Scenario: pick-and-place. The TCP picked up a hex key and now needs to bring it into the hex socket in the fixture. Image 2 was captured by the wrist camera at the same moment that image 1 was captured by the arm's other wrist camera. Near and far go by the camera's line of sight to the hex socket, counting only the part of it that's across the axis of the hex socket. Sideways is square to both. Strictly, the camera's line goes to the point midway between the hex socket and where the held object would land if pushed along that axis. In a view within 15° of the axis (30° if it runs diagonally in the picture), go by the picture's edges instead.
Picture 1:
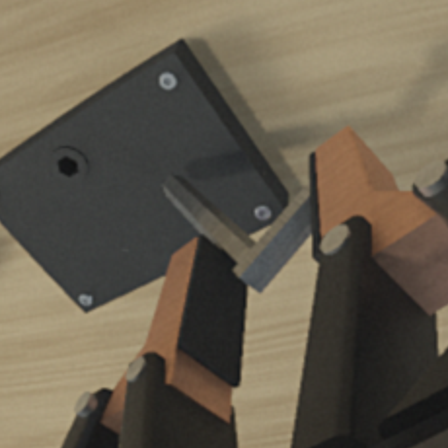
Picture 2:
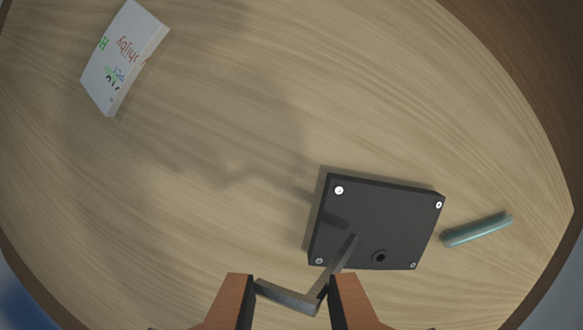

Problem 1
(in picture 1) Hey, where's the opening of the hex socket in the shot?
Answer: (67, 166)
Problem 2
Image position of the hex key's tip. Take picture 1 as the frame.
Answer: (173, 185)
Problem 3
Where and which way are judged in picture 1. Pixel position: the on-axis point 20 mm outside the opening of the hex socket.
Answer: (45, 205)
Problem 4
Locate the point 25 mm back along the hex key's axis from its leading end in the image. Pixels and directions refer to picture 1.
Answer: (201, 212)
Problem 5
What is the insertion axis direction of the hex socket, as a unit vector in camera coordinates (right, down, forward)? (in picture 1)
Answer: [-0.03, -0.54, 0.84]
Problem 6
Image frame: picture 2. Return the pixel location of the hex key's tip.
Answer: (353, 237)
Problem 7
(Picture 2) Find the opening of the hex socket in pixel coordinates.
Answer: (380, 258)
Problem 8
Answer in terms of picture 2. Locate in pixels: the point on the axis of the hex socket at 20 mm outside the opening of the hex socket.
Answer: (391, 277)
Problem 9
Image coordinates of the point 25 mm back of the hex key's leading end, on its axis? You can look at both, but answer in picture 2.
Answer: (340, 259)
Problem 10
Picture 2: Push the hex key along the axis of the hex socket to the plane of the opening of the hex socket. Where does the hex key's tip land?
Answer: (350, 231)
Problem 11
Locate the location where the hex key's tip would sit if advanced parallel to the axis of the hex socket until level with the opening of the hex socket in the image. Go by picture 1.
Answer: (178, 171)
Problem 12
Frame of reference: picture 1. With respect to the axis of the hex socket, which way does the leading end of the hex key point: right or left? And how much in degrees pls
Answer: left, 15°
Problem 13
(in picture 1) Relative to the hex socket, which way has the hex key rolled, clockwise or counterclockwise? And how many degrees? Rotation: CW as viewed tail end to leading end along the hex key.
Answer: counterclockwise, 10°
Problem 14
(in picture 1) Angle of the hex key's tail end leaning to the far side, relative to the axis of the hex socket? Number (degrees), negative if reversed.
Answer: -26
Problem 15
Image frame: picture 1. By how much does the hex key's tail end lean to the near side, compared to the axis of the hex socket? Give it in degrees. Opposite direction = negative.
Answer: +26
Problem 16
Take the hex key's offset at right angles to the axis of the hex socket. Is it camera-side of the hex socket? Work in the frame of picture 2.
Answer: Yes.
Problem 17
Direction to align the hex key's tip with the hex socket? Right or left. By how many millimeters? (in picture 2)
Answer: right, 9 mm
